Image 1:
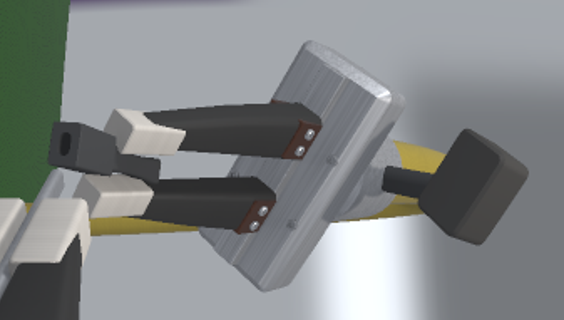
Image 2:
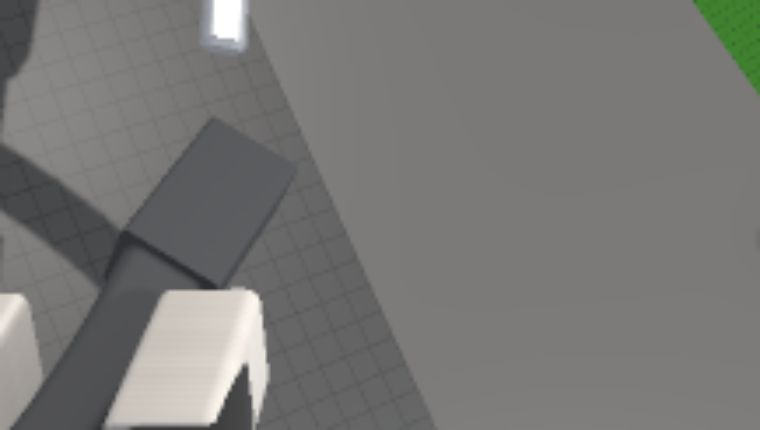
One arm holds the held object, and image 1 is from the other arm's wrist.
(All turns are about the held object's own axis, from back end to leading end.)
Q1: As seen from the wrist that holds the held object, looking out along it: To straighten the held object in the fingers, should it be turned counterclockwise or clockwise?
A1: counterclockwise
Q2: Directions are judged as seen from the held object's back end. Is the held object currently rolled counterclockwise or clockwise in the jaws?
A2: clockwise
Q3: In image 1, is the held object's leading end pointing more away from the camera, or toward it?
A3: toward
